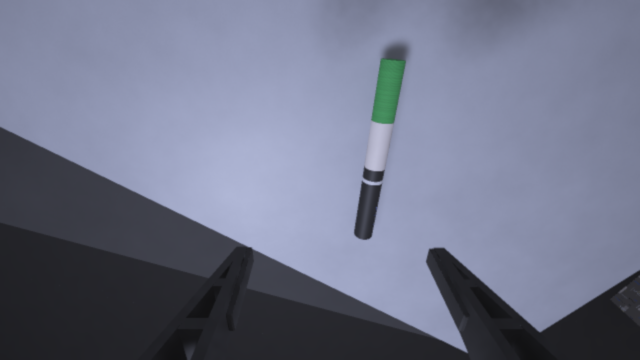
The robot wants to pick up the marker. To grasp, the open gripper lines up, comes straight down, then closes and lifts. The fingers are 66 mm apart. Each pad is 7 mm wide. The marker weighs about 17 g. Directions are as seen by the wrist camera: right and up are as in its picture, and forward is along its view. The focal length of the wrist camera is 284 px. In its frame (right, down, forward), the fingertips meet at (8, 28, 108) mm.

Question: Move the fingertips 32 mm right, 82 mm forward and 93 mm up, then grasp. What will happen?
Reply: It's held firmly, and lifts cleanly.

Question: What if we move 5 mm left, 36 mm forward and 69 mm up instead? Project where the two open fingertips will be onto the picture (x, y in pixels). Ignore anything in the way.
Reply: (260, 98) and (390, 100)

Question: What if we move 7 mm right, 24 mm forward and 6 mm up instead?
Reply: (280, 226) and (421, 227)

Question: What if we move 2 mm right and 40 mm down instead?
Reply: (259, 359) and (433, 359)

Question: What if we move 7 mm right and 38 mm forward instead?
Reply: (285, 234) and (413, 235)
